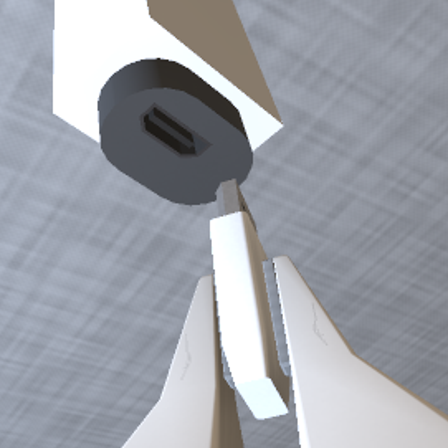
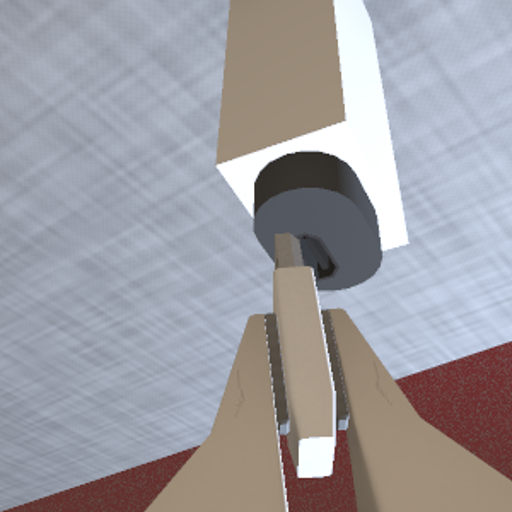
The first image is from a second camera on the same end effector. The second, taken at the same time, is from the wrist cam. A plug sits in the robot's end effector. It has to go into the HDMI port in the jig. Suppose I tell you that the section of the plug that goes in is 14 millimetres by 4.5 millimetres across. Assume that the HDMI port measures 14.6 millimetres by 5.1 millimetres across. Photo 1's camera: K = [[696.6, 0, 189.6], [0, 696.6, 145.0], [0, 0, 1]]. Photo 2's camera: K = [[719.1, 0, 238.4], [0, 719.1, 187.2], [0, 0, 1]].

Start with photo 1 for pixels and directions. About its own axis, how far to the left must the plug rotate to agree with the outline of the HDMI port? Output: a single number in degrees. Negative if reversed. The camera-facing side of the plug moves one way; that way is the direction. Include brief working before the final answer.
Across its leading end, its midline runs from [223, 207] to [245, 201]
Matched to the HDMI port, that would run from [225, 209] to [243, 198]
So it's rolled about 25° to the right
Answer: 25

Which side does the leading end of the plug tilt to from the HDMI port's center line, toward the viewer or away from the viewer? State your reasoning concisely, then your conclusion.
Leading end at [234, 204]
30 mm back along its center line: [254, 340]
If it were straight, that would be at [270, 332]
The difference has a component of 5.9 px away from the viewer
At about 3.63 px/mm, that's 5.9 / 3.63 = 1.6 mm
Its back end leans asin(1.6 / 30) = 3° that way, so its leading end points toward the viewer
Answer: Toward

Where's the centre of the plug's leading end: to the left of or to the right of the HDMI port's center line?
Right

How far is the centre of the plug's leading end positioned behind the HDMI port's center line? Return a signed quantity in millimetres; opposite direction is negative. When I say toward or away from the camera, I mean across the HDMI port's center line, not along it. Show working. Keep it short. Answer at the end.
Photo 1: leading end at [234, 204], HDMI port at [172, 134]
Photo 2: leading end at [286, 257], HDMI port at [316, 256]
Let g be the gap along the axis, d the offset away from photo 1's camera, and s the offset to the right in photo 1
s ≈ 8.5 mm
In photo 1 it looks 15.6 mm out along the axis: 0.62 g + 0.78 d - 0.04 s = 15.6
In photo 2 it looks -0.1 mm out along the axis: 0.78 g - 0.62 d - 0.14 s = -0.1
Solving: g = 10.8 mm, d = 11.8 mm
Answer: 11.8

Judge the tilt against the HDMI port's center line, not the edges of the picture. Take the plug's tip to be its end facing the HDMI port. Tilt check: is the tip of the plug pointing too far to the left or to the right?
right

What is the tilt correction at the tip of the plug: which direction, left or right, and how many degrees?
Left, 5°

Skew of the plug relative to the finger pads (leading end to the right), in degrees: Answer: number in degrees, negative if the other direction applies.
0
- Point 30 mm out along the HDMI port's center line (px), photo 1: [195, 247]
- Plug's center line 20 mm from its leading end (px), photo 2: [299, 345]
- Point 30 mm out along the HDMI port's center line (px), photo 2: [322, 383]
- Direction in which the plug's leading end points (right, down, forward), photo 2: [-0.06, -0.68, 0.73]
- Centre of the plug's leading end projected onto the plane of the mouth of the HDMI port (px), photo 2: [286, 215]
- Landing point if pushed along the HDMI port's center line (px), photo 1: [224, 168]

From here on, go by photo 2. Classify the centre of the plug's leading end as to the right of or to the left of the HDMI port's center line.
Left

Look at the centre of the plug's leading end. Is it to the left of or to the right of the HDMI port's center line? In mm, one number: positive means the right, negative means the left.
-5.9

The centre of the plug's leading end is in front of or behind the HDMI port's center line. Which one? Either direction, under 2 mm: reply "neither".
In front

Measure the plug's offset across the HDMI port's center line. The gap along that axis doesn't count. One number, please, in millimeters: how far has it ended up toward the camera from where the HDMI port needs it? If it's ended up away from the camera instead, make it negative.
+13.2 mm
